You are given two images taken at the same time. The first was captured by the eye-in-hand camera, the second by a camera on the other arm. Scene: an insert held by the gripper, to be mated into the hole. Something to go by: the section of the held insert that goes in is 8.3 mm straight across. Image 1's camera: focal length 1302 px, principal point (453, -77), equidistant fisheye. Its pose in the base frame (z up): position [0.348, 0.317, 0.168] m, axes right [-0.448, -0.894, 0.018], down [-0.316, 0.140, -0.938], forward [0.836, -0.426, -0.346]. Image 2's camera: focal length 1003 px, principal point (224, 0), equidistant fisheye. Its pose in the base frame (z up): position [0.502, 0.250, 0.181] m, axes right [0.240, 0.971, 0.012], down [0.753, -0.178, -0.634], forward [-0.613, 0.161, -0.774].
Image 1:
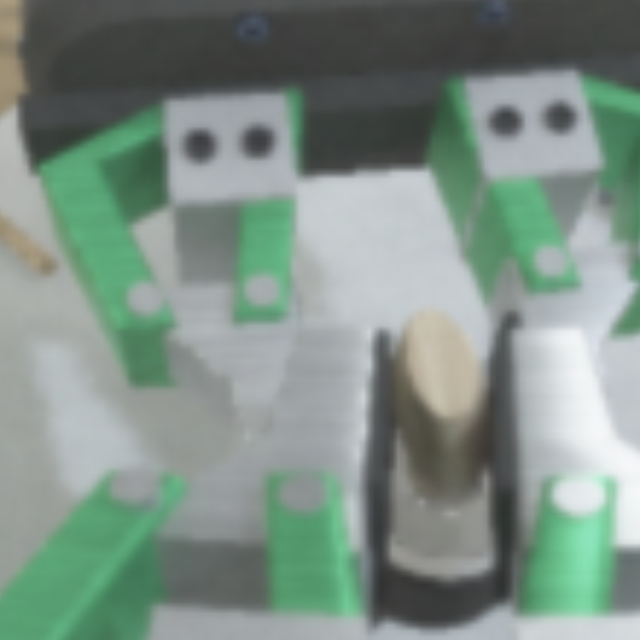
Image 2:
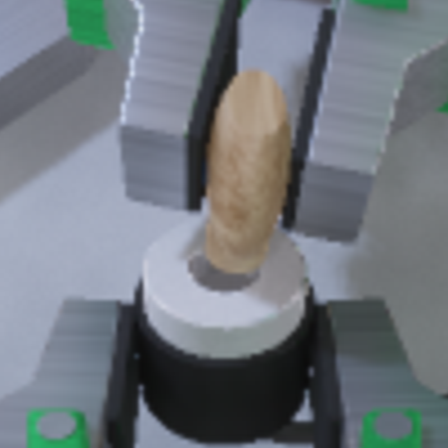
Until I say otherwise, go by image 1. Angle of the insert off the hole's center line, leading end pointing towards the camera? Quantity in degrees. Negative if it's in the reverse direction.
0

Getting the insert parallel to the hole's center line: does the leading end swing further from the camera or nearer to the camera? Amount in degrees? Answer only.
0 degrees

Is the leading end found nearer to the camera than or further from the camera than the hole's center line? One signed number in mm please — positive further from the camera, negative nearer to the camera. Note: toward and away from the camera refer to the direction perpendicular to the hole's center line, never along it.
-0.8

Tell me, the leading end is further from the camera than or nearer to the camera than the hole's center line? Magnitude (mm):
nearer, 0.8 mm

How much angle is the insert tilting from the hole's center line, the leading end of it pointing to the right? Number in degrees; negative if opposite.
6

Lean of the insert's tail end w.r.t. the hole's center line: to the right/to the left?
left
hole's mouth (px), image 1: (449, 474)
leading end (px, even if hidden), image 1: (440, 469)
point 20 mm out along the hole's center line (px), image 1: (469, 399)
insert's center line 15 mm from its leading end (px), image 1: (441, 409)
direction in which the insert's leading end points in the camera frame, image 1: [-0.01, 0.76, 0.65]
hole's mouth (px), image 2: (224, 266)
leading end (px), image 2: (235, 252)
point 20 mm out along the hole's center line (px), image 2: (225, 147)
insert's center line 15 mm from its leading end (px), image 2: (247, 167)
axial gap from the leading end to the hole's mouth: 2.4 mm
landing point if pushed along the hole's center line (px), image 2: (235, 265)
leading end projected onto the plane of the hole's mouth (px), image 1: (438, 477)
